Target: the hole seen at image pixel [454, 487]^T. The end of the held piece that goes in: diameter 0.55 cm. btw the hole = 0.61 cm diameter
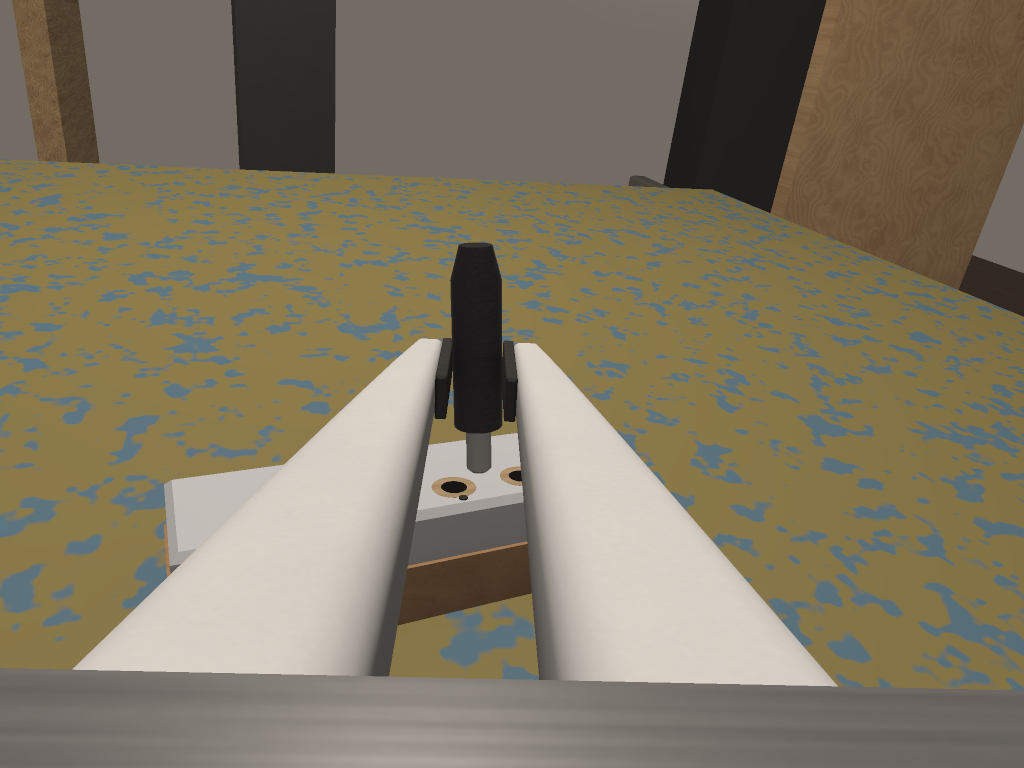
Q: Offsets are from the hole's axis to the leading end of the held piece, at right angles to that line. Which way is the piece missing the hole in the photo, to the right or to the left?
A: It's missing it to the right.

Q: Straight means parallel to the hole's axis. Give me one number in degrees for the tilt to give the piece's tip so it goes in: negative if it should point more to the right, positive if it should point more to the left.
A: +3°

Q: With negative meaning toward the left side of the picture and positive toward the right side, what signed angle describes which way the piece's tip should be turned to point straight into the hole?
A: -3°

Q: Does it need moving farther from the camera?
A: Yes.

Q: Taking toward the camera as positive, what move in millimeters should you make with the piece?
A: -5.3 mm

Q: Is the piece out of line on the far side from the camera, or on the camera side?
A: On the camera side, 5.3 mm.
